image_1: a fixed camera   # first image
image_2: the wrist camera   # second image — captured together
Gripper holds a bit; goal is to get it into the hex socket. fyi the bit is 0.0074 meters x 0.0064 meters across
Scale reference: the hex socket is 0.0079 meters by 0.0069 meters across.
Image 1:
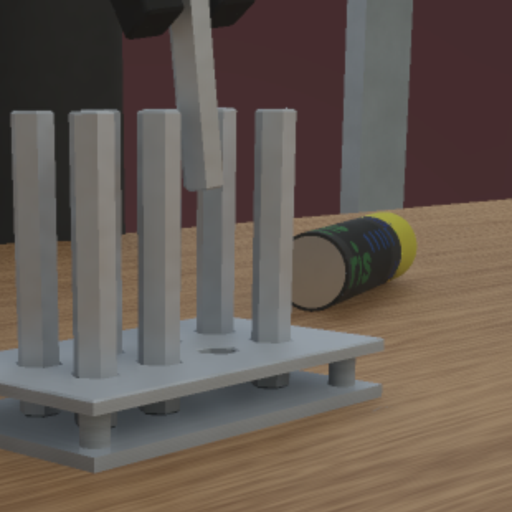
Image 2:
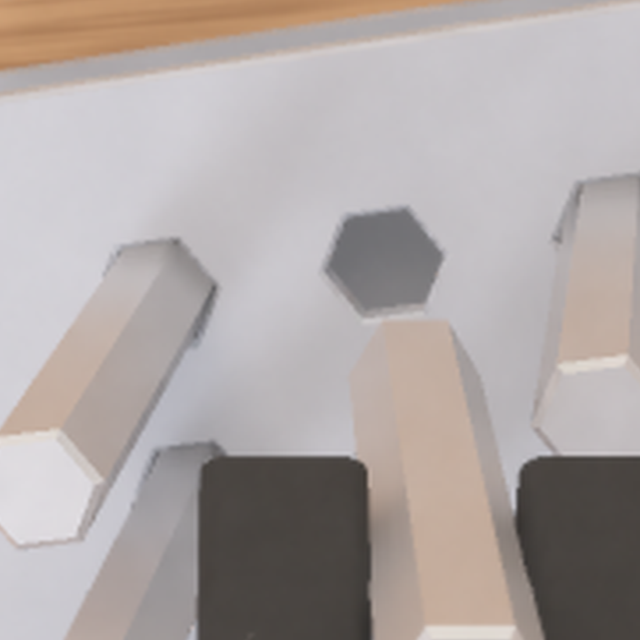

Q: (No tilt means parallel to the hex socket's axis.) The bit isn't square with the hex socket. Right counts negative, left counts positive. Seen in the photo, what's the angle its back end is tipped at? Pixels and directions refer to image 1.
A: 5°
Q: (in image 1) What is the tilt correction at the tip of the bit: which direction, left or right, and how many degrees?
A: Left, 5°
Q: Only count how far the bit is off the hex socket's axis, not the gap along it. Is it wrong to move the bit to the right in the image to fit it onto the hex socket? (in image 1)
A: No
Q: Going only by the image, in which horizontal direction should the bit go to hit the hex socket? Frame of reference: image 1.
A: Rightward
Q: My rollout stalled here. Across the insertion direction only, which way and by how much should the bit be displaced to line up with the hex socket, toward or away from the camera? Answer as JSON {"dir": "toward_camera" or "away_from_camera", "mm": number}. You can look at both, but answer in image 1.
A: {"dir": "away_from_camera", "mm": 3.4}
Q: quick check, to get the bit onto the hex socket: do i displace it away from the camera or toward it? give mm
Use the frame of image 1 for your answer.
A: away from the camera, 3.4 mm
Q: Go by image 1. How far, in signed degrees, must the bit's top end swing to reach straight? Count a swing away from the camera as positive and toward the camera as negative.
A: +5°
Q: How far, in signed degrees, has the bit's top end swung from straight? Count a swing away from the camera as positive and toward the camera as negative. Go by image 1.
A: -5°
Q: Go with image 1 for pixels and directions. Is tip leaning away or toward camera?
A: away
